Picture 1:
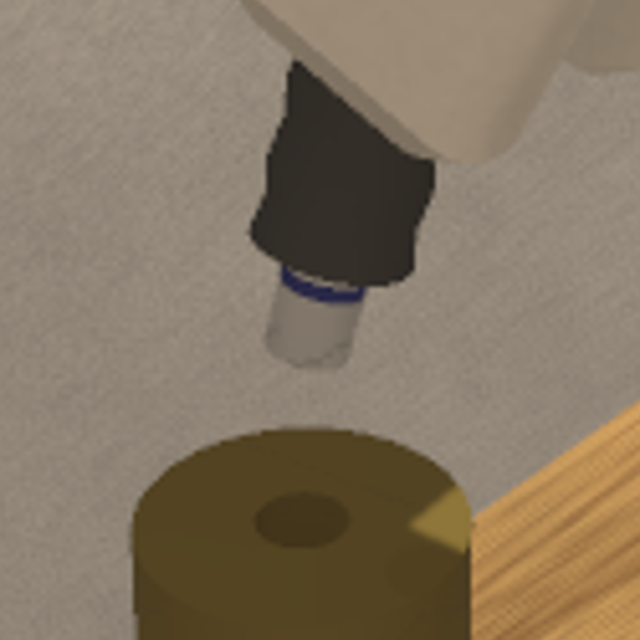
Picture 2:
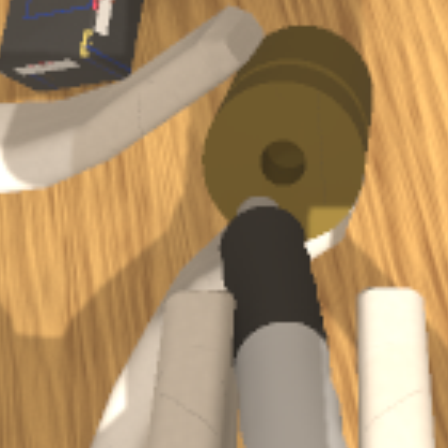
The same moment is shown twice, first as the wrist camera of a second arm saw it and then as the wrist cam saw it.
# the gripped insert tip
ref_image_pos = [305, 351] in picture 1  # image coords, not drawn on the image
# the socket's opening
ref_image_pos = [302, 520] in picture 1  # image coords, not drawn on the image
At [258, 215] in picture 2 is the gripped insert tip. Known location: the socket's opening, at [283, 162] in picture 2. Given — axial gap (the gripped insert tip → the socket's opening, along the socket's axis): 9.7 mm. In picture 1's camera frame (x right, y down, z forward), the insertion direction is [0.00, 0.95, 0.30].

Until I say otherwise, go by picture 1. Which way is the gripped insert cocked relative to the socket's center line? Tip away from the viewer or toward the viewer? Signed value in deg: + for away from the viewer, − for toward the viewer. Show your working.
If it were straight, the gripped insert would be seen about 60° from end-on
It's seen about 65° from end-on
Its back end leans 65 - 60 = 5° away from the viewer, so its tip points toward the viewer
Answer: -5
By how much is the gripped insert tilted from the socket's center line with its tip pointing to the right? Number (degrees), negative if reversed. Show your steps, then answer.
Tip at [305, 351]
10 mm back along its center line: [359, 139]
If it were straight, that would be at [302, 140]
The difference has a component of 56.6 px to the right
At about 23.64 px/mm, that's 56.6 / 23.64 = 2.4 mm
Its back end leans asin(2.4 / 10) = 14° that way, so its tip points to the left
Answer: -14
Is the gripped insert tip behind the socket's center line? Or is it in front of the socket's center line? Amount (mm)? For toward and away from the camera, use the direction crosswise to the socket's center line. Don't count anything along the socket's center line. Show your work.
Picture 1: tip at [305, 351], socket at [302, 520]
Picture 2: tip at [258, 215], socket at [283, 162]
Let g be the gap along the axis, d the offset away from picture 1's camera, and s the offset to the right in picture 1
s ≈ 0.3 mm
In picture 1 it looks 7.0 mm out along the axis: 0.83 g + 0.56 d = 7.0
In picture 2 it looks 4.8 mm out along the axis: 0.34 g - 0.78 d + 0.53 s = 4.8
Solving: g = 9.6 mm, d = -1.8 mm
Answer: in front, 1.8 mm
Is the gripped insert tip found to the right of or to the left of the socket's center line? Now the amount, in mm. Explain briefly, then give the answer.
Tip at [305, 351], socket at [302, 520]
Gap along the axis ≈ 9.7 mm
Pushed straight in, it lands at [308, 542]
Its miss has a component of 5.7 px to the right
Scale that way ≈ 22.12 px/mm
Offset = 5.7 / 22.12 = 0.3 mm
Answer: right, 0.3 mm
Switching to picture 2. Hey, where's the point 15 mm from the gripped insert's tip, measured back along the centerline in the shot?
[274, 316]
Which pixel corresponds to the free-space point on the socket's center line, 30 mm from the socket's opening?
[240, 305]
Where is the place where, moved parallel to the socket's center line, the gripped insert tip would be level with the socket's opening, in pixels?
[270, 176]
